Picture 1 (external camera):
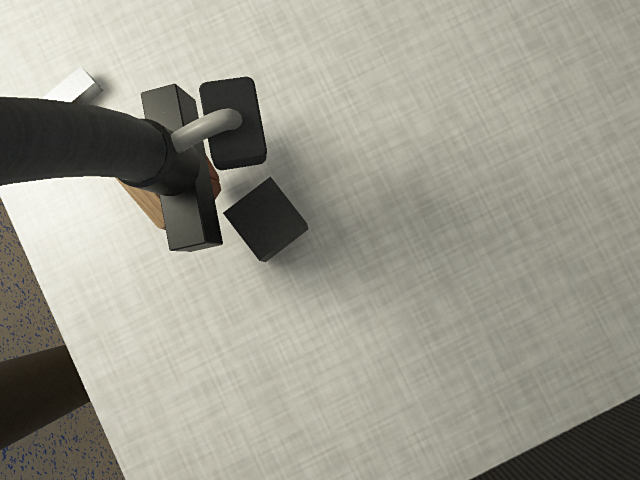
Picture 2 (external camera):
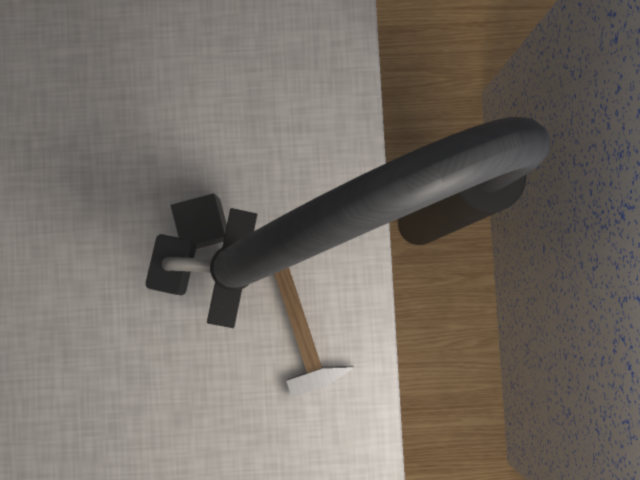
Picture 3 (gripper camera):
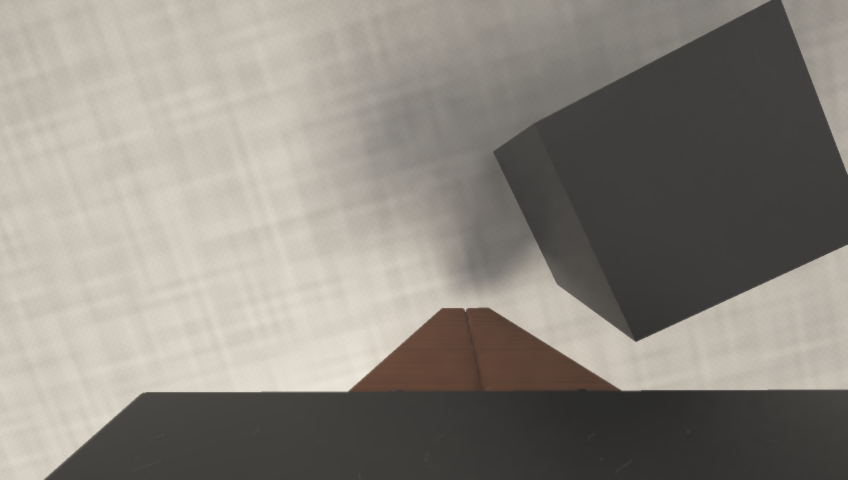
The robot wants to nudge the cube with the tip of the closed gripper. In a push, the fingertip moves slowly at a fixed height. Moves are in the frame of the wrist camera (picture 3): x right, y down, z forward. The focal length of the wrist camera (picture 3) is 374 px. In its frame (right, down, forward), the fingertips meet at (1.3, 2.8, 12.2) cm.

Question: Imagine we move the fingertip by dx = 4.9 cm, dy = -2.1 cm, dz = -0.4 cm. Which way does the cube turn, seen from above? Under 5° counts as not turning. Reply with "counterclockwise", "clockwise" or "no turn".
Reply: counterclockwise

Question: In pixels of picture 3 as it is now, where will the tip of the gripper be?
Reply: (621, 260)

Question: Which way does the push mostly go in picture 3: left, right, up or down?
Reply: right

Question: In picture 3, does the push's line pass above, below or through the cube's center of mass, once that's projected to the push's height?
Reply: Below it

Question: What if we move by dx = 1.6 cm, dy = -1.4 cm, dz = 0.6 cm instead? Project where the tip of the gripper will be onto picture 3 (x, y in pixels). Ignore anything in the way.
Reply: (509, 279)

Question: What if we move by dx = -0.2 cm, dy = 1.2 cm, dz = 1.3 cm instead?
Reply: (454, 349)

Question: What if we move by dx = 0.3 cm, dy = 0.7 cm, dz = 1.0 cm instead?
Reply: (470, 339)

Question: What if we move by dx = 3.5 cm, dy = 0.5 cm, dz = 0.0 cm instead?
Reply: (571, 340)

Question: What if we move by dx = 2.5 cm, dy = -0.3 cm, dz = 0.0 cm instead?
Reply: (540, 315)
